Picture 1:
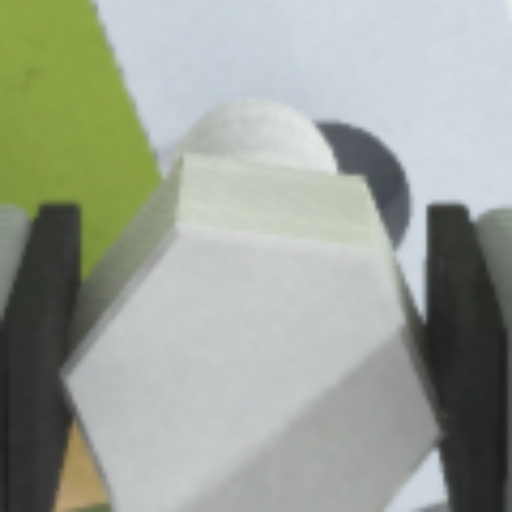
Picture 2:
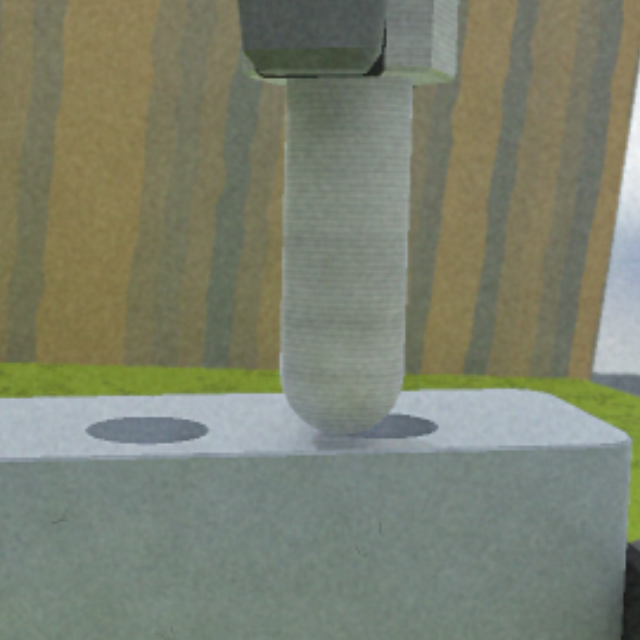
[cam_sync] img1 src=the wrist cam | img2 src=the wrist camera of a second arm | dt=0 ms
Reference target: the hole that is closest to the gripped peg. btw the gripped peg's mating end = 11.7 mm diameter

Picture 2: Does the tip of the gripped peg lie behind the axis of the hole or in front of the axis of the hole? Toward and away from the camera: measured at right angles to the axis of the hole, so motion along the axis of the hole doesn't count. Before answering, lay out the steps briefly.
Picture 2: tip at [339, 432], hole at [377, 424]
Picture 1: tip at [253, 163], hole at [326, 203]
Let g be the gap along the axis, d the offset away from picture 2's camera, and s the offset to the right in picture 2
s ≈ -3.6 mm
In picture 2 it looks -0.9 mm out along the axis: 0.98 g + 0.21 d = -0.9
In picture 1 it looks -5.4 mm across the axis (right is positive): 0.98 d + 0.21 s = -5.4
Solving: g = 0.1 mm, d = -4.7 mm
=> in front

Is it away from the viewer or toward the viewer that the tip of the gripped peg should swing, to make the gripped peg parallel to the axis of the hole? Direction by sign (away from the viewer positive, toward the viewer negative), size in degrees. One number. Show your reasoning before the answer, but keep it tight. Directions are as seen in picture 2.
If it were straight, the gripped peg would be seen about 77° from end-on
It's seen about 80° from end-on
Its rear end leans 80 - 77 = 3° away from the viewer, so its tip points toward the viewer
=> 3

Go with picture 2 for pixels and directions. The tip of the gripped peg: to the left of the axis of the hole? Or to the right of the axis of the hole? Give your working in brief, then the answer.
Tip at [339, 432], hole at [377, 424]
Gap along the axis ≈ 0.2 mm
Pushed straight in, it lands at [339, 434]
Its miss has a component of 36.9 px to the left
Scale that way ≈ 10.35 px/mm
Offset = 36.9 / 10.35 = 3.6 mm
=> left

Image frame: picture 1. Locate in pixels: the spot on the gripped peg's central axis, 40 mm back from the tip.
[252, 350]

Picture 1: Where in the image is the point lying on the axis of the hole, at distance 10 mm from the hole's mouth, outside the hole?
[323, 244]

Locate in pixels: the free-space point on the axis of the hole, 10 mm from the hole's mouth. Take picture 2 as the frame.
[379, 324]

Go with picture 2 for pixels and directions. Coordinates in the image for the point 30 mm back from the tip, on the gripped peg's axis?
[348, 116]

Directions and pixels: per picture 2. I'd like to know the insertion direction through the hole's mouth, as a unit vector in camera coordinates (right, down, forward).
[0.00, 0.99, 0.15]

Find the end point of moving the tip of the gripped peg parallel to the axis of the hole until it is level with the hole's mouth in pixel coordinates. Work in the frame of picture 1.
[253, 163]
